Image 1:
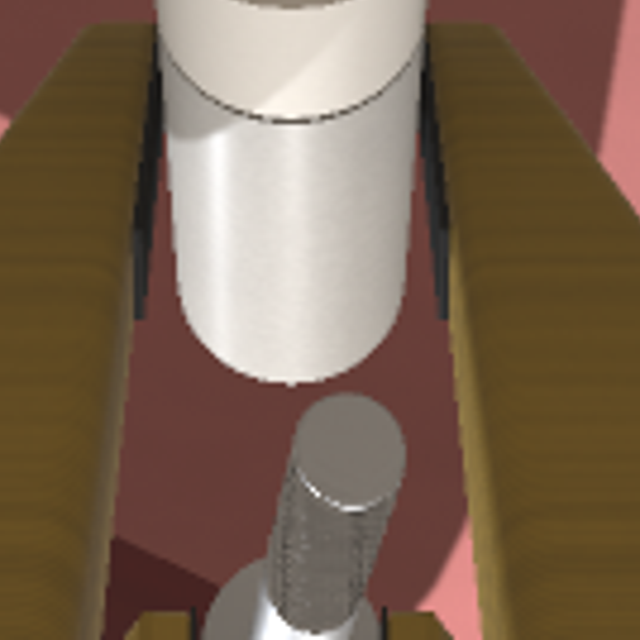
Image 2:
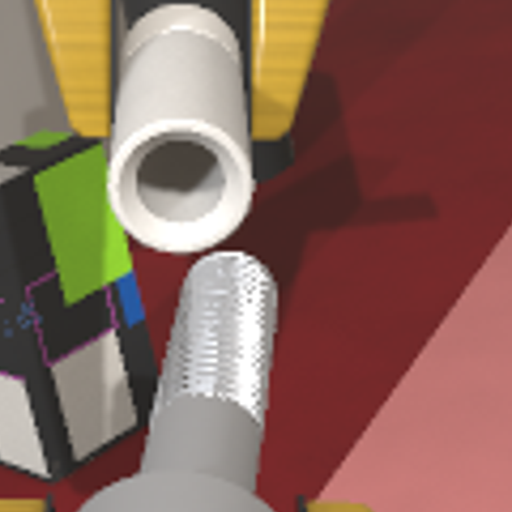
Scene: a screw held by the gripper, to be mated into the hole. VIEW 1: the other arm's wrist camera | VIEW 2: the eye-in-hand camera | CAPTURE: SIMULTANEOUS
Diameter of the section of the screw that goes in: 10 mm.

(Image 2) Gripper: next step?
Tilt the screw's back end 5.9 degrees to the right, pivoting on its leading end. Move the screw 5 mm to the left and 1 mm further from the camera. Then push it straight in.
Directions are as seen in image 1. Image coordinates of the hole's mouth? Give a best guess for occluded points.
[291, 271]
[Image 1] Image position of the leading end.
[351, 447]
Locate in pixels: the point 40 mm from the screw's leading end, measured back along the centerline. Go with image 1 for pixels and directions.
[302, 620]
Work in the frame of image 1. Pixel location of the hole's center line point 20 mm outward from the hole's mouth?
[291, 390]
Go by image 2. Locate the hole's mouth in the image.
[180, 188]
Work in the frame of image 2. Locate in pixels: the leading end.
[230, 292]
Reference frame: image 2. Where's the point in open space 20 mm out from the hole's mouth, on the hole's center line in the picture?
[180, 260]
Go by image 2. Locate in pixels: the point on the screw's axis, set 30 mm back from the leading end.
[203, 447]
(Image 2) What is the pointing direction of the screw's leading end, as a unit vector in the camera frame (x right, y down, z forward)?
[0.10, -0.33, 0.94]
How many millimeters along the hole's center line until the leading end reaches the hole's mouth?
29 mm
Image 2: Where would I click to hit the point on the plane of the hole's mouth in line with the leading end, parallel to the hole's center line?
[223, 182]
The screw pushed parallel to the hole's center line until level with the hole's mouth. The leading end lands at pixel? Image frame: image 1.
[358, 281]
